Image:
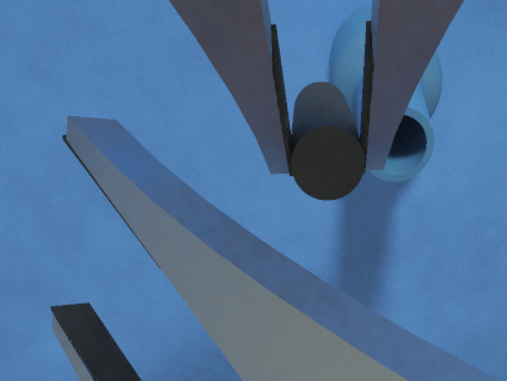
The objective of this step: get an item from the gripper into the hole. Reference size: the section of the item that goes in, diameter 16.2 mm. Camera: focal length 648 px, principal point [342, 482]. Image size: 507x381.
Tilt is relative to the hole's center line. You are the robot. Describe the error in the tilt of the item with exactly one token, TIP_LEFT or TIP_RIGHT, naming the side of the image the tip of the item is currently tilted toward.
TIP_LEFT

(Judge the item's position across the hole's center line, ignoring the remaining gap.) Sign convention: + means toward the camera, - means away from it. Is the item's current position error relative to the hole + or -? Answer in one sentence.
The error is +.

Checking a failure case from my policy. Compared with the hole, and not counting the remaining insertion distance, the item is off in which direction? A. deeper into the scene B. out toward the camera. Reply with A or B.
B

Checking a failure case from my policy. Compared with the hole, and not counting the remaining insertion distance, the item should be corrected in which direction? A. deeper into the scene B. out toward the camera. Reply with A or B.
A

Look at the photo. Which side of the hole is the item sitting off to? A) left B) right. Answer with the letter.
A

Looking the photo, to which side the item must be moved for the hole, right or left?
Right
